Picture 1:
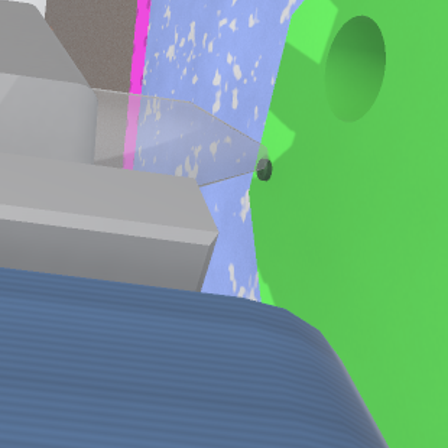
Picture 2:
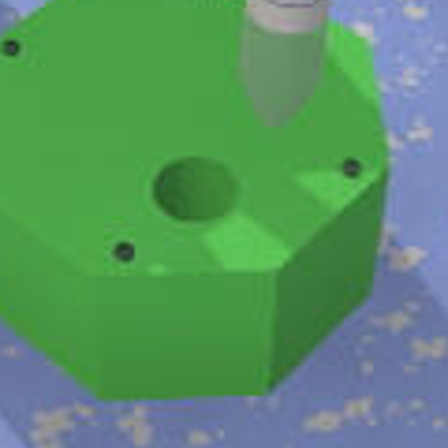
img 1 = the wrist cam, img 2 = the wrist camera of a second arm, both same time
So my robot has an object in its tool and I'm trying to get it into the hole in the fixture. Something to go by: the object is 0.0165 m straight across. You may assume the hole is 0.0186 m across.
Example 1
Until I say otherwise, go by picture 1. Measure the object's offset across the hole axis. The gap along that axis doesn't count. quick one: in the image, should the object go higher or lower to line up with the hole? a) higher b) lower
a
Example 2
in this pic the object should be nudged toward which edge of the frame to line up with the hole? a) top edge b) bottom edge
a
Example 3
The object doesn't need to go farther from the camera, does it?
No, it doesn't.
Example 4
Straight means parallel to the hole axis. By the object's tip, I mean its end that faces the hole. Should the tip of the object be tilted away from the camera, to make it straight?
Yes
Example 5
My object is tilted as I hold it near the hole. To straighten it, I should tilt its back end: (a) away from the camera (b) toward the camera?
b
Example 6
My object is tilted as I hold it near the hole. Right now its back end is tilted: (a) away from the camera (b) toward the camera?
a
